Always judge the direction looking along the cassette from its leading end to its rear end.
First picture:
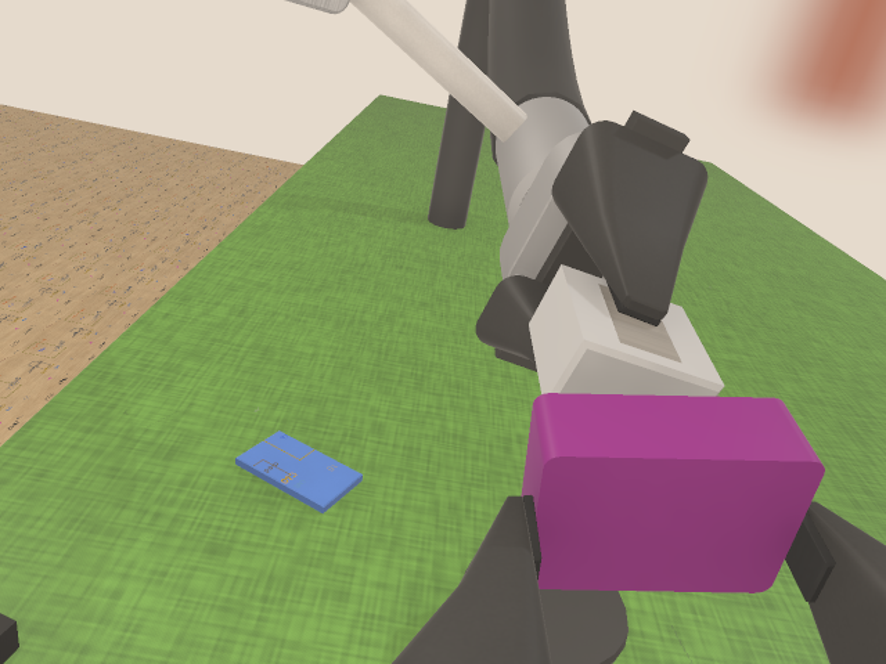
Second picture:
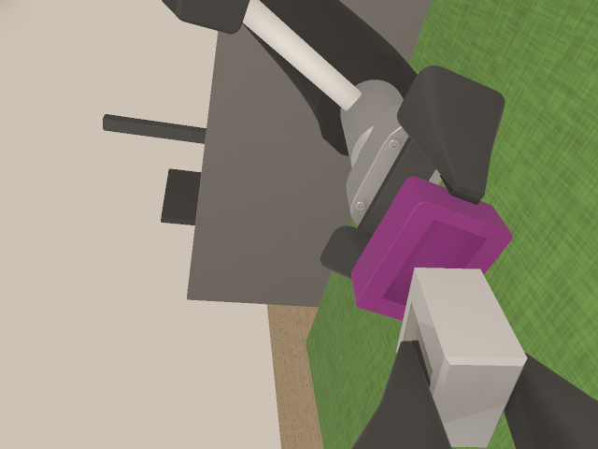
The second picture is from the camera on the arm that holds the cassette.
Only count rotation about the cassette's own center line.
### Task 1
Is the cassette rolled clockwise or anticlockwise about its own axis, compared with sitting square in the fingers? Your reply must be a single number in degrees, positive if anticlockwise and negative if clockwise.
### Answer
2

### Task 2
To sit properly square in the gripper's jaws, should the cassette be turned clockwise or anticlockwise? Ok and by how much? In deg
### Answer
clockwise, 2 deg

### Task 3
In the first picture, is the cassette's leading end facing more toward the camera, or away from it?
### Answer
toward
